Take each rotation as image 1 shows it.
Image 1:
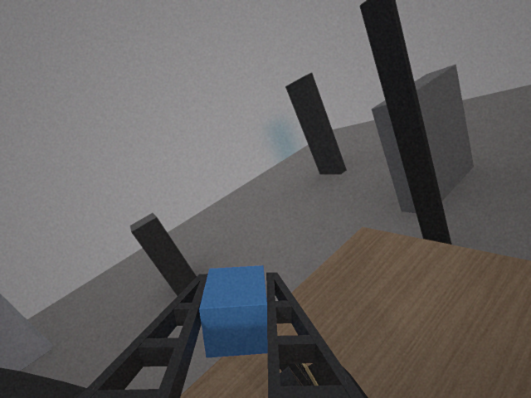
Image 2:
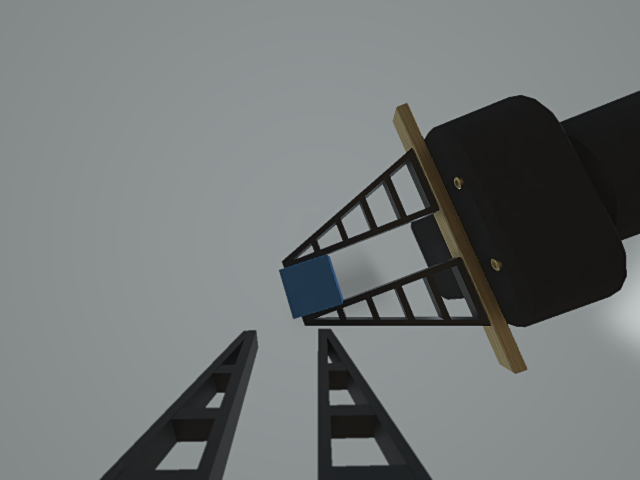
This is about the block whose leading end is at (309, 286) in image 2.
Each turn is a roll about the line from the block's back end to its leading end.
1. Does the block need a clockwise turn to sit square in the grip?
Yes

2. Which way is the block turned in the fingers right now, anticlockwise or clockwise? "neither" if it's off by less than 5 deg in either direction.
neither
